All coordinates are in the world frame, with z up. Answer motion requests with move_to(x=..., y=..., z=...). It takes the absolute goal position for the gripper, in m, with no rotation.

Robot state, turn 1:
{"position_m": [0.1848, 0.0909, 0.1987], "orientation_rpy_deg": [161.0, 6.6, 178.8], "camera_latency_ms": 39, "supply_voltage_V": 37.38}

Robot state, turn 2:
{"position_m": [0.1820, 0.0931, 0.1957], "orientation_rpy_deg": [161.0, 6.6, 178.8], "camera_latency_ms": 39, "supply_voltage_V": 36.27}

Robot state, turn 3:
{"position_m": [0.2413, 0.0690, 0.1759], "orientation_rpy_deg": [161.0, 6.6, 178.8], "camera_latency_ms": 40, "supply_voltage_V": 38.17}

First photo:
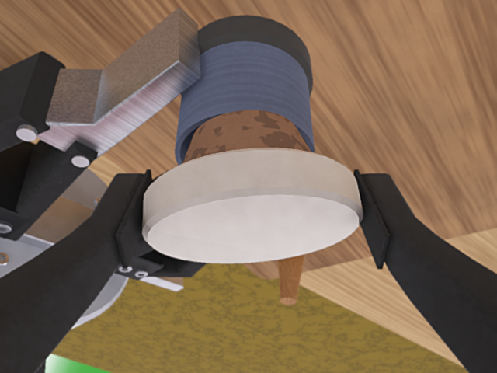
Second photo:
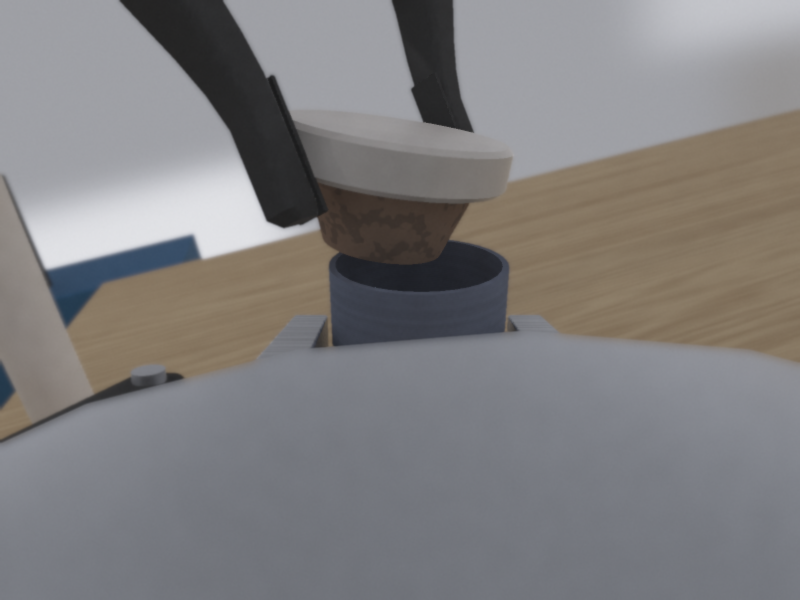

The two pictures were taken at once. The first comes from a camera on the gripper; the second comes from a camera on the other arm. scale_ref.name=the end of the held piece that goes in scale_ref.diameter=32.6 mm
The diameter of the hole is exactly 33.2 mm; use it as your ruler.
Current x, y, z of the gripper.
[0.2413, 0.0690, 0.1759]

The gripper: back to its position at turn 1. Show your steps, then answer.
Now at [0.2413, 0.0690, 0.1759]
Move by [-0.0565, 0.0219, 0.0228]
x: 0.2413 - 0.0565 = 0.1848
y: 0.0690 + 0.0219 = 0.0909
z: 0.1759 + 0.0228 = 0.1987
So: move_to(x=0.1848, y=0.0909, z=0.1987)
